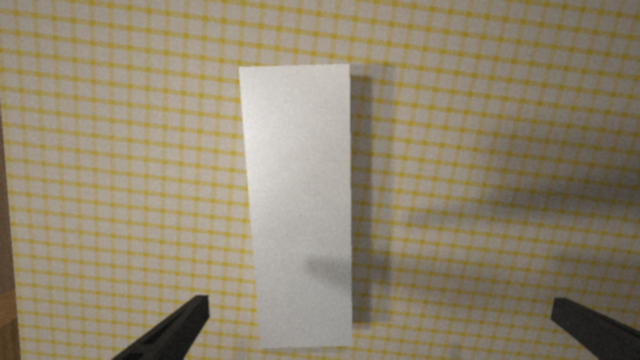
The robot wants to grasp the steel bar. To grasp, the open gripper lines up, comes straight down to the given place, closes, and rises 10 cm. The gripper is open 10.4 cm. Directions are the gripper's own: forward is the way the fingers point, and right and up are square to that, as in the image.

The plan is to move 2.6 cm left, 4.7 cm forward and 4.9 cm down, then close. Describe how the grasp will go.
It swings in the fingers, since they grip too far from its center of mass.
